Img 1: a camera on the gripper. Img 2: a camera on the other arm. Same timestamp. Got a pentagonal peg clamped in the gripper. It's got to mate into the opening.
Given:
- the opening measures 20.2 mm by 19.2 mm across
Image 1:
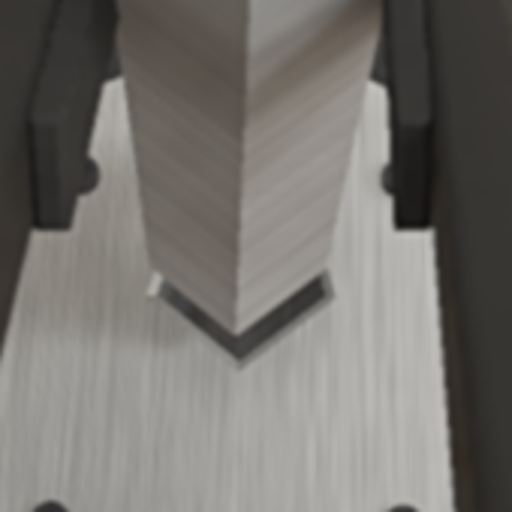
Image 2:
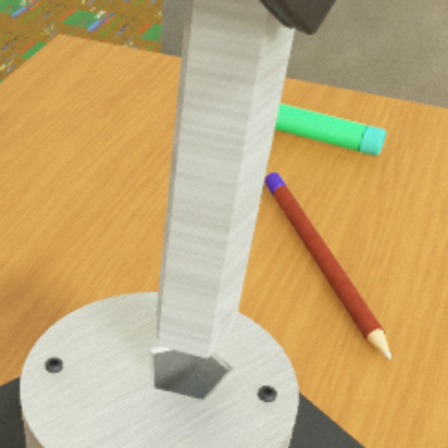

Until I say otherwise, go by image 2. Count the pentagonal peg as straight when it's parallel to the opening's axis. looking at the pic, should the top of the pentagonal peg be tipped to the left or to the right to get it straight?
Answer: left
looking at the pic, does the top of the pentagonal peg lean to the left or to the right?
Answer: right
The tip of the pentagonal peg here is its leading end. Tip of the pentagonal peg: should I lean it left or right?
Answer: Right.
